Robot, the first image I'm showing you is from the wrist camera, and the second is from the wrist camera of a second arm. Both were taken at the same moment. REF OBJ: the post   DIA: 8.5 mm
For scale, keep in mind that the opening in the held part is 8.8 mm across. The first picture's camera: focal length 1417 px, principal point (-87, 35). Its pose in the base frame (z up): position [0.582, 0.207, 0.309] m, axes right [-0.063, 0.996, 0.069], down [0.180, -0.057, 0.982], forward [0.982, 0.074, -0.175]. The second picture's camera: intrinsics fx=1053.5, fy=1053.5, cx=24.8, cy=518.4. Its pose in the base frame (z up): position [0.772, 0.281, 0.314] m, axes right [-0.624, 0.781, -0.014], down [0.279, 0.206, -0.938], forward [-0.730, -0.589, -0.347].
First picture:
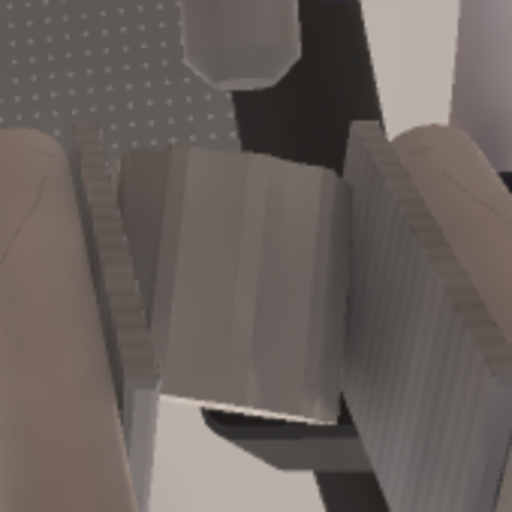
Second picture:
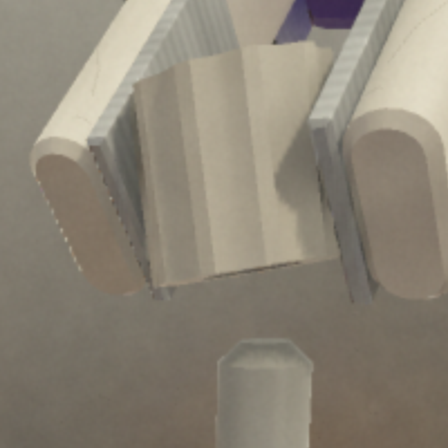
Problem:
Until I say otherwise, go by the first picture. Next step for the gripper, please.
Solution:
Swing the held part's tail end 9° right and 3° away from the camera, pivoting on its leading end. Shift the held part 1.2 mm right and 1.6 mm towards the camera. Then guide it straight on.
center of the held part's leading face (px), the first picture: (233, 173)
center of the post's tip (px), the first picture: (243, 84)
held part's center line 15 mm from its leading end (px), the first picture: (211, 380)
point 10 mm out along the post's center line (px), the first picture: (252, 221)
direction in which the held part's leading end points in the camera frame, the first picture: [0.16, -0.96, 0.24]
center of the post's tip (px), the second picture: (265, 340)
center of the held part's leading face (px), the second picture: (250, 270)
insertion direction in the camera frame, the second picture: [0.03, 0.96, 0.27]
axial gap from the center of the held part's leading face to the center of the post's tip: 6.3 mm
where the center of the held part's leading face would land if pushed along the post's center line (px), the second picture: (248, 342)
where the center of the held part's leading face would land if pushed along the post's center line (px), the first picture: (227, 89)
